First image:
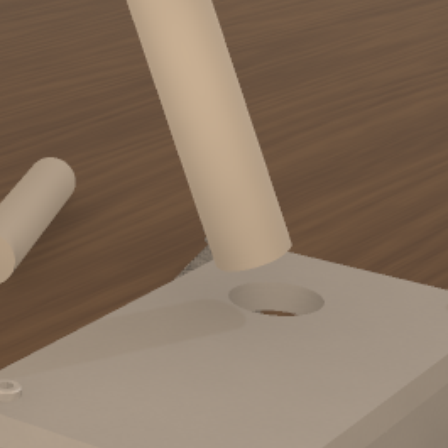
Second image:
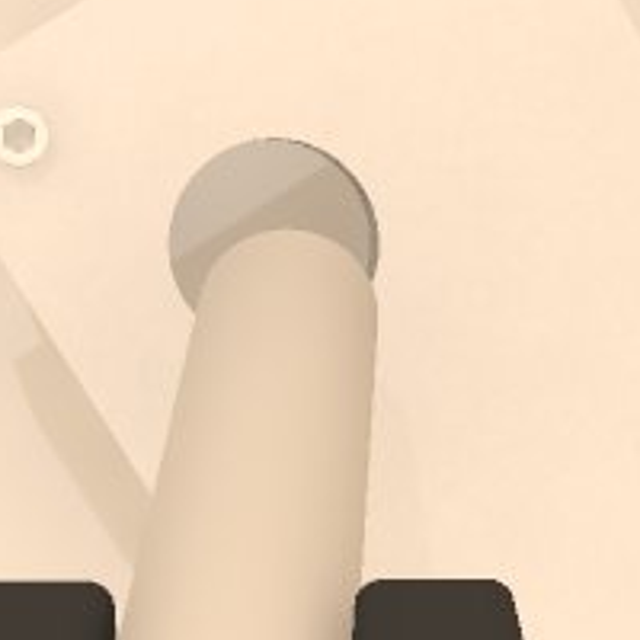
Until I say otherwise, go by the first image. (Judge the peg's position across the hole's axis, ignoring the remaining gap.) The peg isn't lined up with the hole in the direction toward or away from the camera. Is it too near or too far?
Too near
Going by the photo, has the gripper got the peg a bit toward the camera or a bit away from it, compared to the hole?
A bit toward the camera, 2.5 mm.
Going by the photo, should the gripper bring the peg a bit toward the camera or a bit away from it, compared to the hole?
A bit away from the camera, 2.5 mm.
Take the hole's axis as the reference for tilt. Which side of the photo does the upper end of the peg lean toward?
The left.
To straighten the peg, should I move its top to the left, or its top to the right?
Top to the right
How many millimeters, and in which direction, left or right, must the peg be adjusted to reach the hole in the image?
3.8 mm, right
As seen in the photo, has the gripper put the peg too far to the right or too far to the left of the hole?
It has put it too far to the left.
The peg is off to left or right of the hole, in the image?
Left
